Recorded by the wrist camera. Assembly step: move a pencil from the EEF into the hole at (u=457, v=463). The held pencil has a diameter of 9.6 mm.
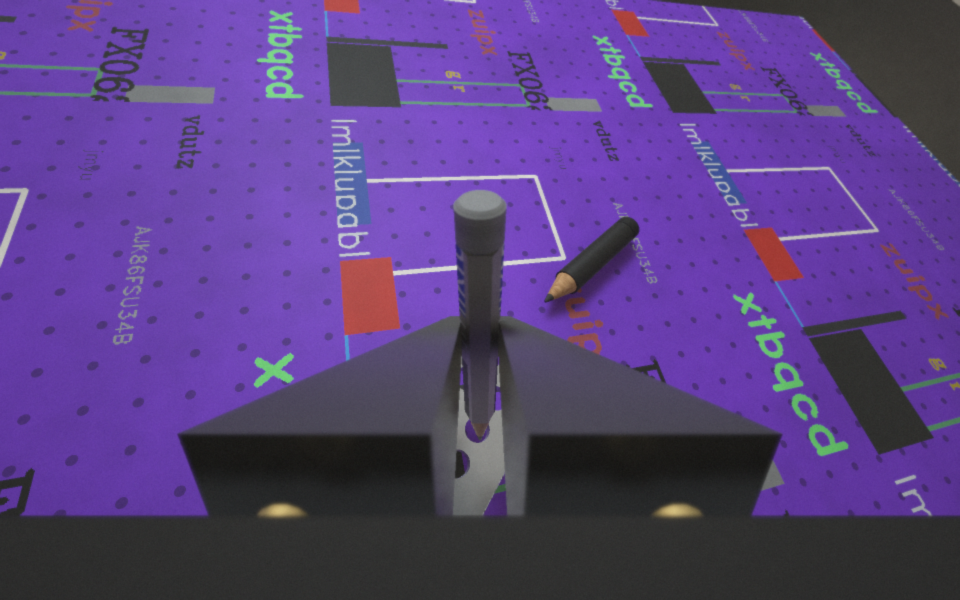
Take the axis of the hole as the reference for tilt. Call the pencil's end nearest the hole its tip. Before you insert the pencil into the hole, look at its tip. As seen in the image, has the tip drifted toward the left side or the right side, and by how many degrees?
The right side, 9.7 degrees

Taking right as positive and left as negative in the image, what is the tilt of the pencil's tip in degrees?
9.7°

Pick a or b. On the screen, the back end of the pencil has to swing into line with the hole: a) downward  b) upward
a

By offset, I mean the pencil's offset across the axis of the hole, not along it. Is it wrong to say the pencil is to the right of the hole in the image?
No

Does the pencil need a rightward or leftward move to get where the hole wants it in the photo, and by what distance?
Leftward, 5.7 mm

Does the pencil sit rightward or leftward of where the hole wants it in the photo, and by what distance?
Rightward, 5.7 mm

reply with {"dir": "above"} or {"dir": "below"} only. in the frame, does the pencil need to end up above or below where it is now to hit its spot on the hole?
{"dir": "below"}

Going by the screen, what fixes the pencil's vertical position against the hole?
Bring it lower

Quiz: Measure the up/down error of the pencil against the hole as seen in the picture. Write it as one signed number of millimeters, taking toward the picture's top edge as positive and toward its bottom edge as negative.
+7.1 mm
